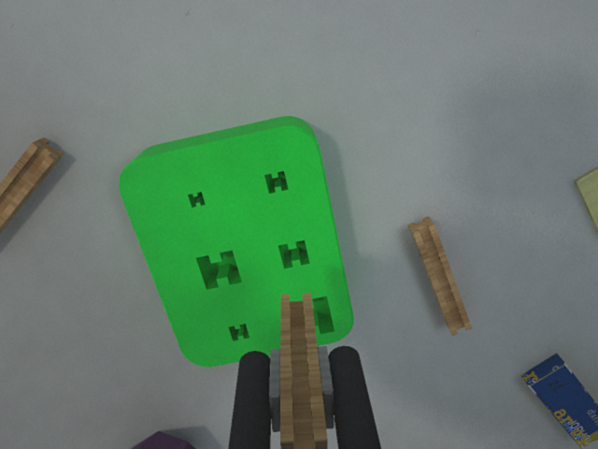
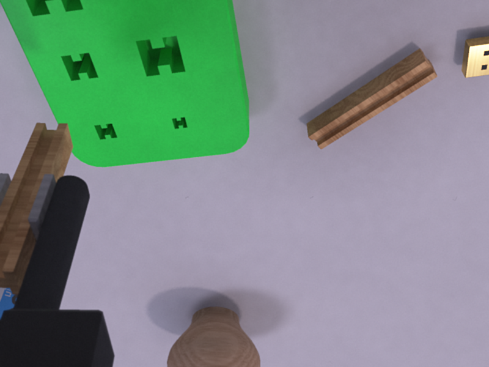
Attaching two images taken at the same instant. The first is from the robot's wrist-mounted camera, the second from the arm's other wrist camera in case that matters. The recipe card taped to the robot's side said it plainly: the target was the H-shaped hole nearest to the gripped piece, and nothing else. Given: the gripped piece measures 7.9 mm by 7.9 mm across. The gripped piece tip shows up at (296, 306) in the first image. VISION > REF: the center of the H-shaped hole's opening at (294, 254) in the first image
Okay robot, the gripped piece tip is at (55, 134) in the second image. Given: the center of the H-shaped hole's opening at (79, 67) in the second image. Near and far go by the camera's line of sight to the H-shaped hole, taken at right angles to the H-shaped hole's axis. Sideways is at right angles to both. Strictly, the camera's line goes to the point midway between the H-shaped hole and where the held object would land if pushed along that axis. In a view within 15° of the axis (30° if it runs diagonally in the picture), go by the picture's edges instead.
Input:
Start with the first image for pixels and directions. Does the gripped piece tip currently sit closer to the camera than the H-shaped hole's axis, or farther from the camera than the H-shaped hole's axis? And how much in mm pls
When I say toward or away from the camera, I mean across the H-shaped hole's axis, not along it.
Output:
Closer, 0.6 mm
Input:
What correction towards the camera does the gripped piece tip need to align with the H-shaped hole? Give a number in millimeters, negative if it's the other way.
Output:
-0.6
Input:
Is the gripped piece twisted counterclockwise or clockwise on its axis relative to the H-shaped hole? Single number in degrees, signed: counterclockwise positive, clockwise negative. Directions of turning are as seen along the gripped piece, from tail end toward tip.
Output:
-10
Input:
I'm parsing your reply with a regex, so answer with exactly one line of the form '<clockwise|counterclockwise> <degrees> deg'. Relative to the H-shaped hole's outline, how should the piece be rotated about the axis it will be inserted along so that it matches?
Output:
counterclockwise 10 deg
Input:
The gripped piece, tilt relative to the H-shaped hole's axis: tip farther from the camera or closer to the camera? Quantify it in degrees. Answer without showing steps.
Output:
0 deg
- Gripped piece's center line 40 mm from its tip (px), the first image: (303, 426)
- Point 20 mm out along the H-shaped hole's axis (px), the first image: (295, 286)
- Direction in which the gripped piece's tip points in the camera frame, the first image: [-0.03, -0.39, 0.92]
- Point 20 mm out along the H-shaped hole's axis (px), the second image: (64, 106)
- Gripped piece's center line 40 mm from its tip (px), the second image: (9, 255)
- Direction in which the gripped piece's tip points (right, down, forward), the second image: [0.00, -0.69, 0.72]
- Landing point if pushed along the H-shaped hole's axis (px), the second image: (80, 68)
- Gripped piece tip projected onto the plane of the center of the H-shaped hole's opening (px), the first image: (293, 253)
